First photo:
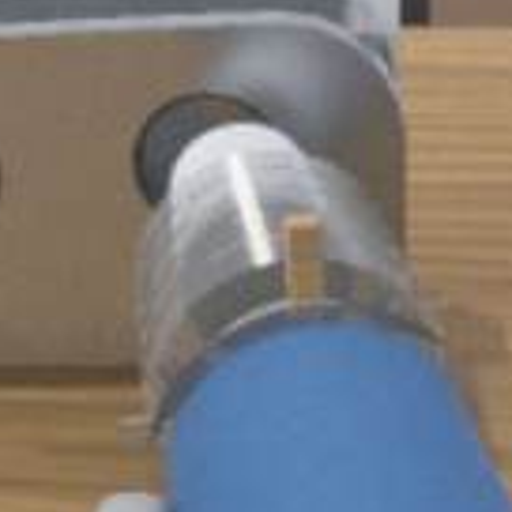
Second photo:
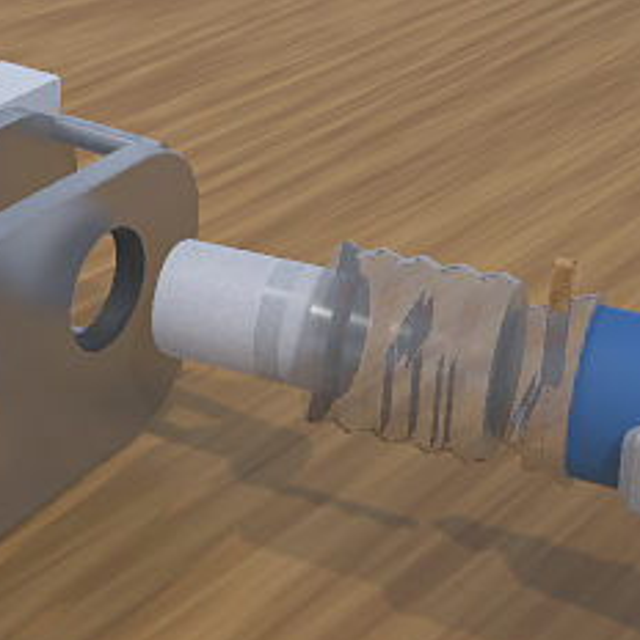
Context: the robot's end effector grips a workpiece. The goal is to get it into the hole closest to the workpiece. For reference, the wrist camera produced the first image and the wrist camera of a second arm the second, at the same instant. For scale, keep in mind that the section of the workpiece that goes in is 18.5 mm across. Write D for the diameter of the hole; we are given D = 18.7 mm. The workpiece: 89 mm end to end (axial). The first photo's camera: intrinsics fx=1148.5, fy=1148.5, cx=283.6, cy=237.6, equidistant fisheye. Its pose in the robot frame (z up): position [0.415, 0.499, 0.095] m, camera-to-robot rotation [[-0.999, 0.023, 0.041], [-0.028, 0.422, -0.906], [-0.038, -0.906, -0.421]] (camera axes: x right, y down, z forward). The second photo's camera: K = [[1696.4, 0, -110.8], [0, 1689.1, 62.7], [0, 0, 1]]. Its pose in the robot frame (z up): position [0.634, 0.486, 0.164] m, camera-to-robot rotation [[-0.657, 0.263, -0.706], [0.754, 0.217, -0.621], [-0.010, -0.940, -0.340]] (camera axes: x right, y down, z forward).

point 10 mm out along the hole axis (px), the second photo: (162, 309)

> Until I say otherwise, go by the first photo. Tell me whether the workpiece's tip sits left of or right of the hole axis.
right

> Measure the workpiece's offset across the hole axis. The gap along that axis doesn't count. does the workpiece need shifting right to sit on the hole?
no
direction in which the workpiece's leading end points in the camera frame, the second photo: [-0.85, -0.15, 0.50]

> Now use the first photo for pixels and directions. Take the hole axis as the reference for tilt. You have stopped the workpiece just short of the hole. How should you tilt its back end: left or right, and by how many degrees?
Left, 8.9°

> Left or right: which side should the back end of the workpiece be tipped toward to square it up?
Left

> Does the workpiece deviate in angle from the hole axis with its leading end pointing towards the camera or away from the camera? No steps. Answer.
away
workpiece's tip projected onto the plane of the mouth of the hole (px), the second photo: (126, 279)
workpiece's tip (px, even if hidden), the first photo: (240, 190)
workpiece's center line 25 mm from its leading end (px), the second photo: (331, 332)
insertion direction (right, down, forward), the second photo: [-0.75, -0.22, 0.62]
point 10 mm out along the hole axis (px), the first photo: (200, 193)
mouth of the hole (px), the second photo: (108, 289)
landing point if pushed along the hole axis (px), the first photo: (245, 165)
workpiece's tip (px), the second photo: (174, 296)
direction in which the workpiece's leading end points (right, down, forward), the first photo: [-0.14, -0.39, 0.91]
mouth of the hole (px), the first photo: (207, 165)

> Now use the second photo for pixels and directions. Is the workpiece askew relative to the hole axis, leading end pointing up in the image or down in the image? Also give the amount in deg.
6.2° down

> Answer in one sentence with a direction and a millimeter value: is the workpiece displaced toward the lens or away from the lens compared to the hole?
It is displaced 4.4 mm away from the lens.

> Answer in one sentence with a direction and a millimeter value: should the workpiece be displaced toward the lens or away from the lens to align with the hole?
It should be displaced 4.4 mm toward the lens.
